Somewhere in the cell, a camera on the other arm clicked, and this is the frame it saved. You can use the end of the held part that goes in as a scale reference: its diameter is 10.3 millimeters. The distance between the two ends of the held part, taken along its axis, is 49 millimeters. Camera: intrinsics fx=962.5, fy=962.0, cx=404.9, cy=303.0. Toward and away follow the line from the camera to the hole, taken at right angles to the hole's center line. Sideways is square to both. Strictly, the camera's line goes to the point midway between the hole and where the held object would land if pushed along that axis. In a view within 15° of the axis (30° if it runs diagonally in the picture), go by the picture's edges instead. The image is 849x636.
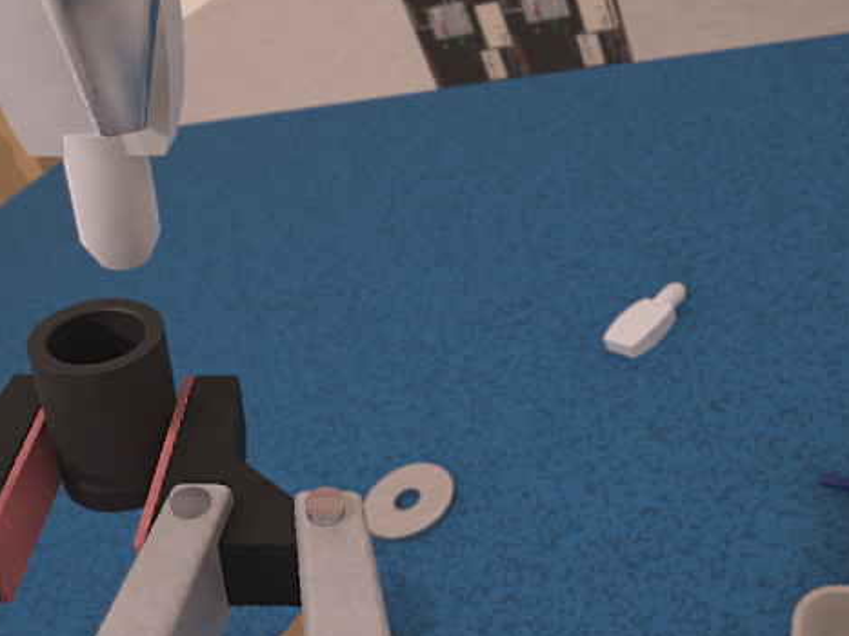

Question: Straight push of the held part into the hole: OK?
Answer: Not yet. Shift the held part 0.54 cm left and 1.32 cm to the near side. Then guide it straight in.
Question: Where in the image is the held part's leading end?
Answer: [125, 257]
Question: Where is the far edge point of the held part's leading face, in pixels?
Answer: [122, 246]
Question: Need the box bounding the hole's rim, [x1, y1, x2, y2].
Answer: [46, 308, 144, 362]
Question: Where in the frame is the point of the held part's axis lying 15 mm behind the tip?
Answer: [105, 152]
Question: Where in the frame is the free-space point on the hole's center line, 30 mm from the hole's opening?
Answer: [44, 102]
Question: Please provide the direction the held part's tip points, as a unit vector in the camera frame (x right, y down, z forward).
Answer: [0.01, 0.85, 0.52]
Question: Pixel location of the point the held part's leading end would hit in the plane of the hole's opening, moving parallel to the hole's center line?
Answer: [128, 274]
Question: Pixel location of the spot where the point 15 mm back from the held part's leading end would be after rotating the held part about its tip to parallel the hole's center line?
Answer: [105, 154]
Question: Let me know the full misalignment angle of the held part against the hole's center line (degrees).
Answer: 2°
